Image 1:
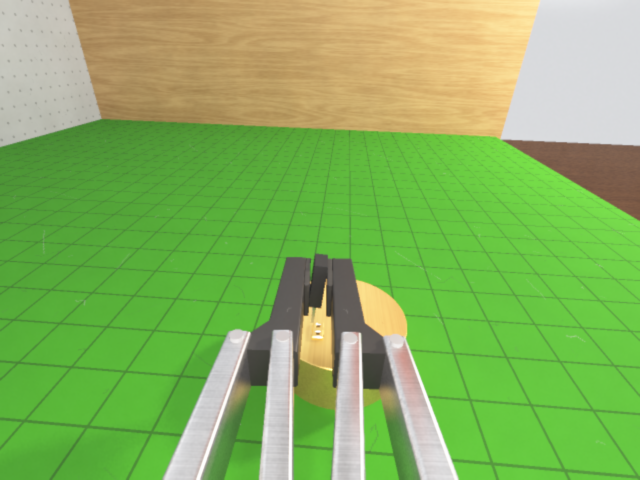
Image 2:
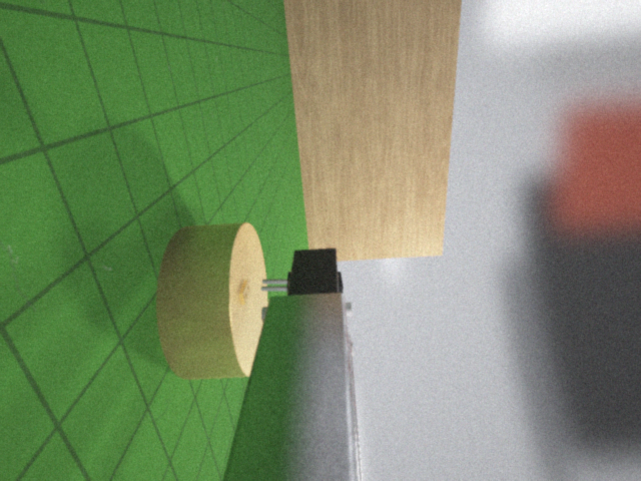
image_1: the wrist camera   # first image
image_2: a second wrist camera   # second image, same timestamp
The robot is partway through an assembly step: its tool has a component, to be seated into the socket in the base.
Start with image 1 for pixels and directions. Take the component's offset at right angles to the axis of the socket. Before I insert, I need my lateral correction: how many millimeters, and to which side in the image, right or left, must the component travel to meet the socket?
3.0 mm, right
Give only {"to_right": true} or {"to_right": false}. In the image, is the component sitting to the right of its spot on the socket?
{"to_right": false}
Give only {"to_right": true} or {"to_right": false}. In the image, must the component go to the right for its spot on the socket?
{"to_right": true}
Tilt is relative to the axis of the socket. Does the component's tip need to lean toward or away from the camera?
It needs to lean away from the camera.
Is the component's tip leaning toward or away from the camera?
It's leaning toward the camera.
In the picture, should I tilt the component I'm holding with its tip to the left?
No
